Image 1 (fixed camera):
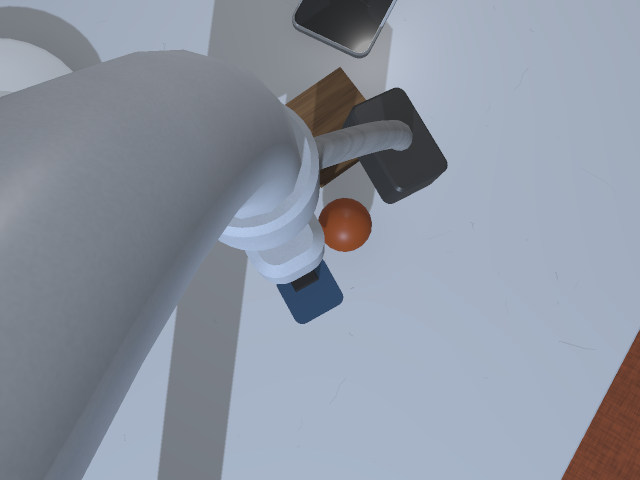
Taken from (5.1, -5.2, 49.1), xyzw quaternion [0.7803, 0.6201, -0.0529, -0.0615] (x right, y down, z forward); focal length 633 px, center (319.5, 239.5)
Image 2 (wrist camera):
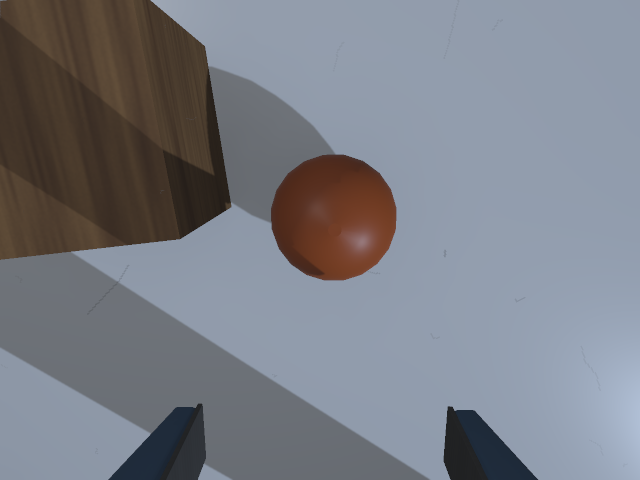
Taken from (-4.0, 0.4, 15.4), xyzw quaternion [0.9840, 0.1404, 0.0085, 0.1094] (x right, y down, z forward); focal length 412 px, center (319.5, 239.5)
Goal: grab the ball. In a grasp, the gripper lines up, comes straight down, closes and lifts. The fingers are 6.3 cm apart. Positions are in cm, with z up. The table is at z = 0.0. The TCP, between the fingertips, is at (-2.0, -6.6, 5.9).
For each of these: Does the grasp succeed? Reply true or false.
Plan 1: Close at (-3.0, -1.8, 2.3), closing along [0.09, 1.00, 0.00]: true
